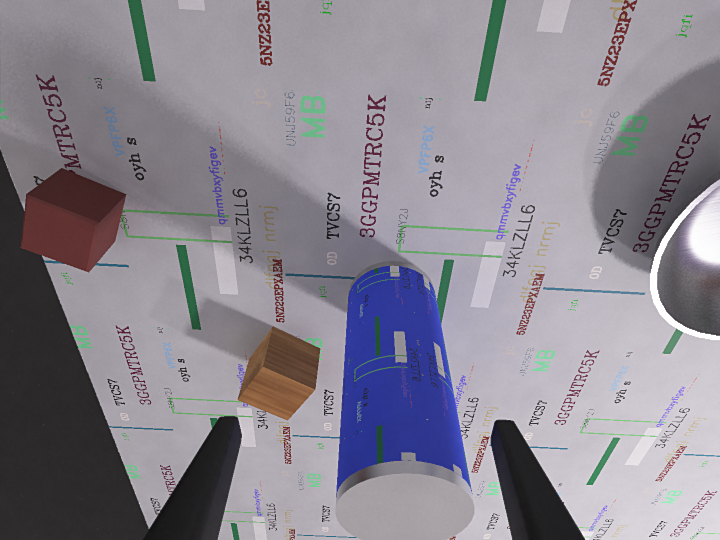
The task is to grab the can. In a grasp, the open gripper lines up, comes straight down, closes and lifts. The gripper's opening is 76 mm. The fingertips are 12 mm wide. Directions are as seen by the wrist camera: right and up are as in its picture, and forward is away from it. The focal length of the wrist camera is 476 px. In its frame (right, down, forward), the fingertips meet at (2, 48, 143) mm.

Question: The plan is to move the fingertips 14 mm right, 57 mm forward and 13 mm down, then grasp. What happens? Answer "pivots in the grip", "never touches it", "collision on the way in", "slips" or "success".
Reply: success
